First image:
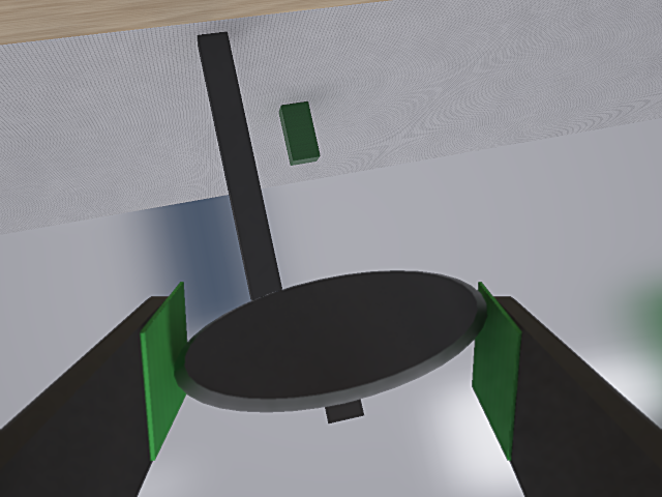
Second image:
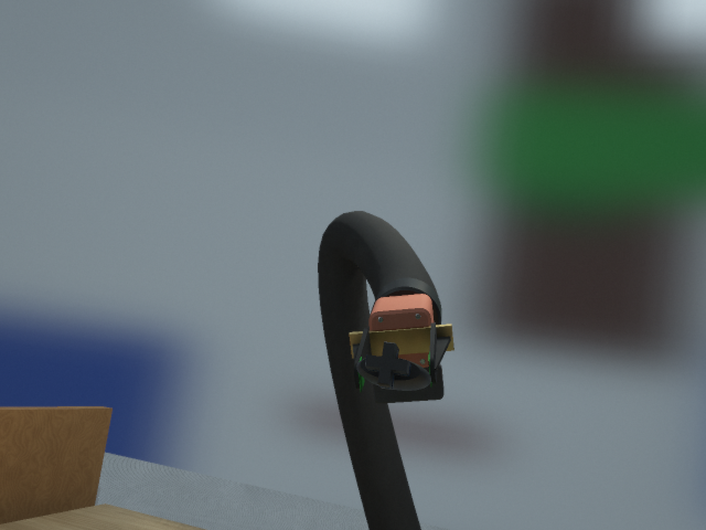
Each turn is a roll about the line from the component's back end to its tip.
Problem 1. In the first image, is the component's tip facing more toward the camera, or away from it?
Away
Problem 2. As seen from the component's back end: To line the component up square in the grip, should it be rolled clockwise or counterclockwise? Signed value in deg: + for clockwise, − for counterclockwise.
+12.5
